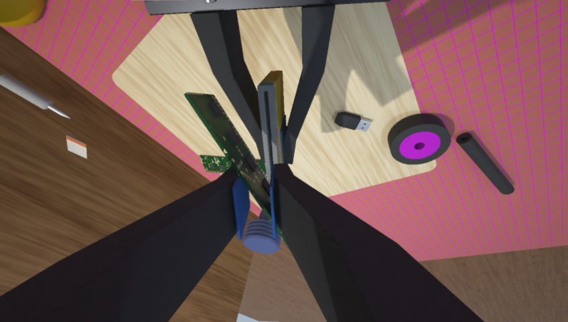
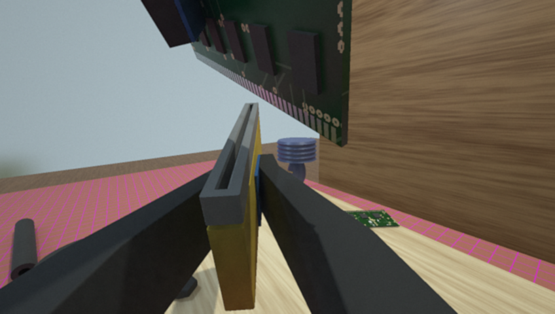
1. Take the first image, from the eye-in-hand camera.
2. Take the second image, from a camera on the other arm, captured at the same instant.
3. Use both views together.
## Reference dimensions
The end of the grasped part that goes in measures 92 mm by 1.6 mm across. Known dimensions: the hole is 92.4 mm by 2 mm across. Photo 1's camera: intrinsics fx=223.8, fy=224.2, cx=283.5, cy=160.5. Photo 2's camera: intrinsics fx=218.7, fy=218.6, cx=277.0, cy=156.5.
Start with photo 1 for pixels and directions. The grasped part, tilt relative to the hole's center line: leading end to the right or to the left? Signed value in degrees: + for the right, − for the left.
-3
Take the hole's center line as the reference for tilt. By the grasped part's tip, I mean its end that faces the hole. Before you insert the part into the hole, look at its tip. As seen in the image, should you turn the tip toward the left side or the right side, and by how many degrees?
The right side, 3 degrees
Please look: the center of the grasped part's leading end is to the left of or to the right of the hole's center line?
Left
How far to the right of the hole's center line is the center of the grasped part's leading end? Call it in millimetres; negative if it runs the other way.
-4.0
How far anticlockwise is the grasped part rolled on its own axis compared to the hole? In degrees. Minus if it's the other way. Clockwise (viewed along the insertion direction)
+29
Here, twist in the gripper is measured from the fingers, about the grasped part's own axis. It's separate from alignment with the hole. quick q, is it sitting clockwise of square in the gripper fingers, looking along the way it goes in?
no
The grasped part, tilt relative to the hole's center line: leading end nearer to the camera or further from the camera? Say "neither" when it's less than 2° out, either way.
Further
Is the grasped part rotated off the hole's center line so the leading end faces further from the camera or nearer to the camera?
Further
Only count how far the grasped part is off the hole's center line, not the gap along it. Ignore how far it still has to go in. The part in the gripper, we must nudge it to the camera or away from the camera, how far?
Away from the camera, 6.9 mm.
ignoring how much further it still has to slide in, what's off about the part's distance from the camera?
it's too close
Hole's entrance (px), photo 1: [271, 166]
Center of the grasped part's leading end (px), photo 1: [262, 172]
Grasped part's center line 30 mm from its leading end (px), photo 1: [257, 194]
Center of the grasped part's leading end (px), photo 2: [240, 83]
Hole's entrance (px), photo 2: [243, 125]
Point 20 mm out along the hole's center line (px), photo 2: [238, 71]
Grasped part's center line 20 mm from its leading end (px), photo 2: [218, 14]
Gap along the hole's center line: 16.6 mm
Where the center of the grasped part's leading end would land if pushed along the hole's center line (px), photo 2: [245, 131]
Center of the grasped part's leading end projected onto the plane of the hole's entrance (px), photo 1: [268, 156]
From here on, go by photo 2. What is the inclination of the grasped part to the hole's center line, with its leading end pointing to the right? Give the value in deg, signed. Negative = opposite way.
+12
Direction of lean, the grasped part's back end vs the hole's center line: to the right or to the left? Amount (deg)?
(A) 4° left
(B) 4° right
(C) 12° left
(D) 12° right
C
